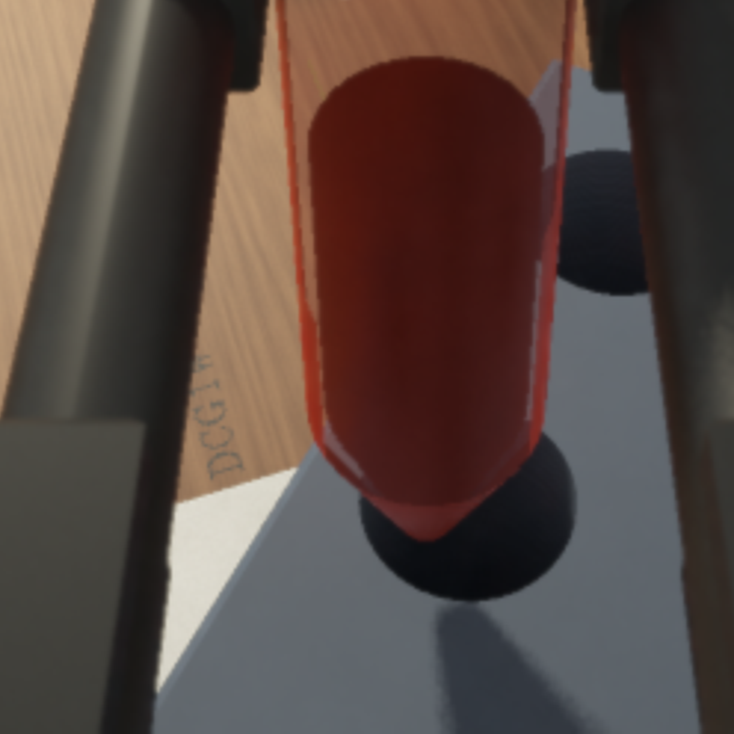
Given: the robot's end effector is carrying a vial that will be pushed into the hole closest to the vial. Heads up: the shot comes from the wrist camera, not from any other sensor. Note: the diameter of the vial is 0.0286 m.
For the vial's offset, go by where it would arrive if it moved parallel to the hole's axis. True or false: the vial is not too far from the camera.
True
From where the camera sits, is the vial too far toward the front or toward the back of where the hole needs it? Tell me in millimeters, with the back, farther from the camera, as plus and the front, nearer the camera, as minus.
-7.5 mm
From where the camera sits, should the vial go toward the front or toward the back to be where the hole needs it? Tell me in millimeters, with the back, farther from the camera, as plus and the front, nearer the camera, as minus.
+7.5 mm
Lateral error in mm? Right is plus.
-5.5 mm
